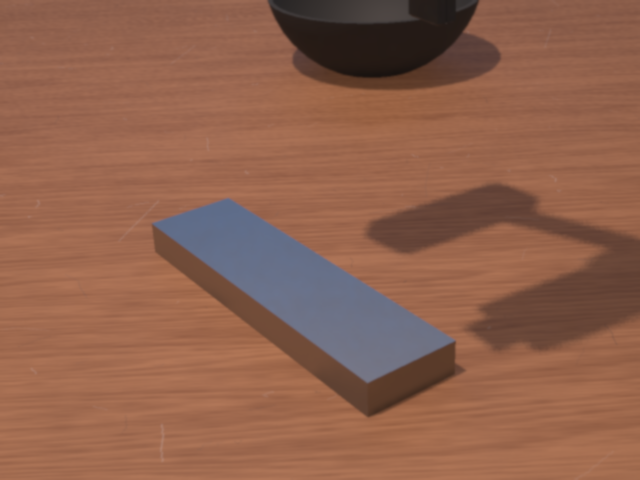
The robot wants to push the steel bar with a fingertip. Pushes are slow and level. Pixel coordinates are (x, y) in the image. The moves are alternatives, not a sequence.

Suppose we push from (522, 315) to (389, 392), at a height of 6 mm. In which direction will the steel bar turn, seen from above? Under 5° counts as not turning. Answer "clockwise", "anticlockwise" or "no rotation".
clockwise

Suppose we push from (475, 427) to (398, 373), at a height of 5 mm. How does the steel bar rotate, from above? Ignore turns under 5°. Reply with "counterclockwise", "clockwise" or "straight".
straight

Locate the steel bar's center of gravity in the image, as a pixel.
(287, 291)

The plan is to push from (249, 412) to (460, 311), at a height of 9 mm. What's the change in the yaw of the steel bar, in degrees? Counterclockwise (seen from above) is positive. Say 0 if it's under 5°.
37

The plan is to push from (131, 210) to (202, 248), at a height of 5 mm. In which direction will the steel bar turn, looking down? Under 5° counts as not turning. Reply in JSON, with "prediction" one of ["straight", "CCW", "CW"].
{"prediction": "straight"}

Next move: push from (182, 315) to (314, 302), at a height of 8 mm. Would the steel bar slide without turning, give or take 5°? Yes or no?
No
